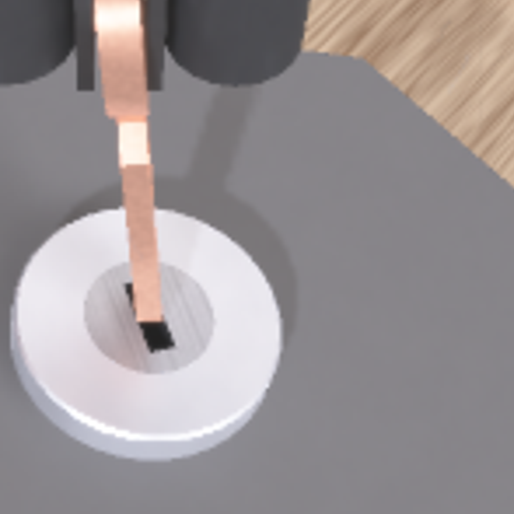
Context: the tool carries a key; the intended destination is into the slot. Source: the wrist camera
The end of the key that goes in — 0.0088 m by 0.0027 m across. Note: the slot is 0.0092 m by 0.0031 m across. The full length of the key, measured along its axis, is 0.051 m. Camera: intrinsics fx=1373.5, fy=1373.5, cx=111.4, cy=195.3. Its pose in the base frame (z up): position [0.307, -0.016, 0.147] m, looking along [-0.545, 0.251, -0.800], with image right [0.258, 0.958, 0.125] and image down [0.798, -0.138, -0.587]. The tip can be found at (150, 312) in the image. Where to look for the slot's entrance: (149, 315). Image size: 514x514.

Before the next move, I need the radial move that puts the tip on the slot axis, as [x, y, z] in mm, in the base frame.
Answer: [-0.1, 0.0, 0.0]

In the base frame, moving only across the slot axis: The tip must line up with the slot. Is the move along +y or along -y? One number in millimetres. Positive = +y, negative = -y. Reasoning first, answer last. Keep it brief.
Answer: Move right ≈ 0.0 mm, along [0.49, 0.87, 0.00]
Move to the far side ≈ 0.1 mm, along [-0.87, 0.49, 0.00]
y: 0.0 × 0.87 + 0.1 × 0.49 = 0.0 mm
=> 0.0

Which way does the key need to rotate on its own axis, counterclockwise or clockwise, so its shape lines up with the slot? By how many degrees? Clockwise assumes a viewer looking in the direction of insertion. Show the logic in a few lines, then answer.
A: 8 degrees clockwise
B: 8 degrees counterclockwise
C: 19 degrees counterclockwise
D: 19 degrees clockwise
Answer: Across its tip, its midline runs from (137, 313) to (162, 312)
Matched to the slot, that would run from (138, 316) to (161, 309)
So it's rolled about 19° clockwise
=> C

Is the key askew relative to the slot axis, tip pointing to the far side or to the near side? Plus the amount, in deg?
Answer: 7 degrees to the near side

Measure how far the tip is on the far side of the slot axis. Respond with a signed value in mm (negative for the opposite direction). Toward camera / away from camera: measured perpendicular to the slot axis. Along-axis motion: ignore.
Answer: -0.1

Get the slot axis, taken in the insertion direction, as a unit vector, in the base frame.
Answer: [0.00, 0.00, -1.00]

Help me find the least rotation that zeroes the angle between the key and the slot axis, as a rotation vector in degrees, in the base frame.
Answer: [-9, 13, 0]

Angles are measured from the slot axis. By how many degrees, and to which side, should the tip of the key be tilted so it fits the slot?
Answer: 14° to the left

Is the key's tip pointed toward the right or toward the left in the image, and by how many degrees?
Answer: Toward the right, 14°
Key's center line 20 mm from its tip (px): (137, 181)
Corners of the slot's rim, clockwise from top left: (123, 284), (148, 278), (176, 347), (149, 353)
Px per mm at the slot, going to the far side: 7.6
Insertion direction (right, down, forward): [-0.13, 0.59, 0.80]
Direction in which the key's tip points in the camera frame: [0.08, 0.72, 0.69]
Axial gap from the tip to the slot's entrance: 0.7 mm
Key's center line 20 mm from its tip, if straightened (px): (179, 208)
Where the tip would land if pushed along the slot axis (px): (149, 316)
